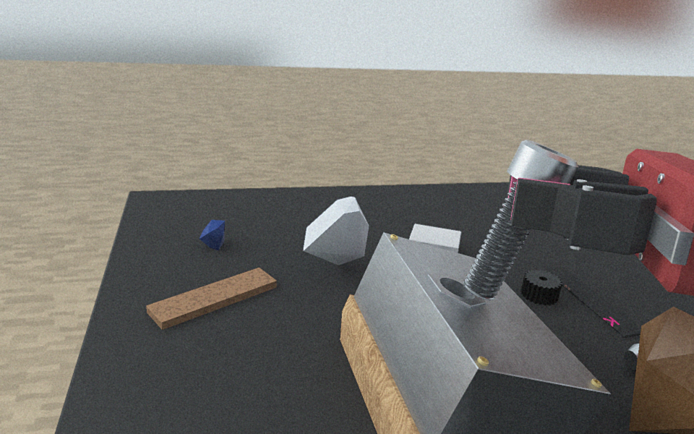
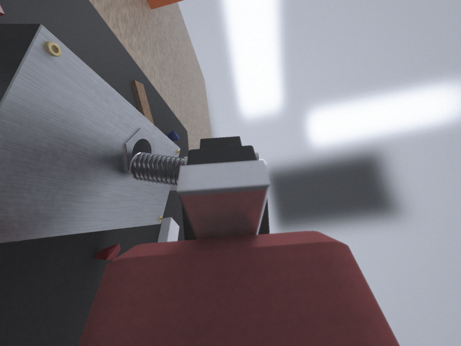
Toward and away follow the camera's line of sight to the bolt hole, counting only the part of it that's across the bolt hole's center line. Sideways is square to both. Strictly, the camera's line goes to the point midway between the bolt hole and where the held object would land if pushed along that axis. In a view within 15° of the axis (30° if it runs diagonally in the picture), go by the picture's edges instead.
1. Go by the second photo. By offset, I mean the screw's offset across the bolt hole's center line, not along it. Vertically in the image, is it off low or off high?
Low

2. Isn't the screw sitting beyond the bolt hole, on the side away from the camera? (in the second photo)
No

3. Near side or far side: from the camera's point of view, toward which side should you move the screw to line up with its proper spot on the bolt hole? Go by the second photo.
Far side

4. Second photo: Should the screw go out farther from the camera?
Yes
